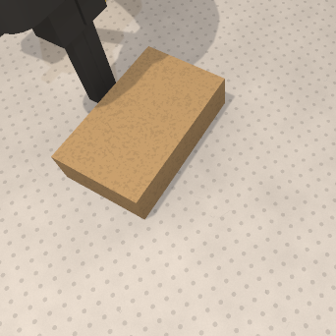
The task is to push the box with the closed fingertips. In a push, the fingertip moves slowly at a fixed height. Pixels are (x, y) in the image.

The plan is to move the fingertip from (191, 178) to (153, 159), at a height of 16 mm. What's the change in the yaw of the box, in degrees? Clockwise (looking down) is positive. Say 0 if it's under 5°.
8
